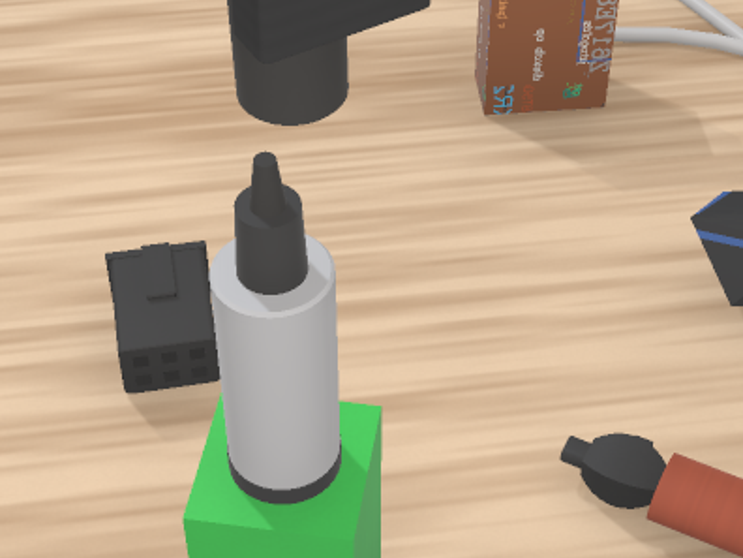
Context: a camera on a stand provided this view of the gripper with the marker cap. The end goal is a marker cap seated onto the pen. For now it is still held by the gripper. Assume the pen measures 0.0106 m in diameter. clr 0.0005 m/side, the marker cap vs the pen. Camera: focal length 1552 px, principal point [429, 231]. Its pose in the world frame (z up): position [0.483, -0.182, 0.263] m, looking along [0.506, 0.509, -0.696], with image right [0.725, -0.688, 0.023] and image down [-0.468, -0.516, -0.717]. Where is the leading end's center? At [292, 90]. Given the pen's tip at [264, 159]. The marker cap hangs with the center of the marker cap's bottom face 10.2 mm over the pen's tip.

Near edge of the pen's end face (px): [265, 166]
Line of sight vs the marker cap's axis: 51 degrees
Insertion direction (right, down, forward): [-0.02, 0.72, 0.70]
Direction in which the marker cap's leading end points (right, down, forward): [-0.01, 0.71, 0.70]
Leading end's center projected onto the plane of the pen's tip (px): [295, 148]
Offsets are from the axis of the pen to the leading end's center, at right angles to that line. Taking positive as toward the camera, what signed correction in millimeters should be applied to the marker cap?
+2 mm
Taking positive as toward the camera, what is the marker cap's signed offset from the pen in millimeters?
-2 mm
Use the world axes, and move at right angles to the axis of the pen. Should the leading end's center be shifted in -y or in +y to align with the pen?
+y
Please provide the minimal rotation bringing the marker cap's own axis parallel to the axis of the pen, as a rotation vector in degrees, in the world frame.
[0, 1, 0]
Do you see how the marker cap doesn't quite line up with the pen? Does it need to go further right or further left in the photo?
It needs to go further left.
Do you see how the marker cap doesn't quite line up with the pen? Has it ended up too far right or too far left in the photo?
It's ended up too far right.
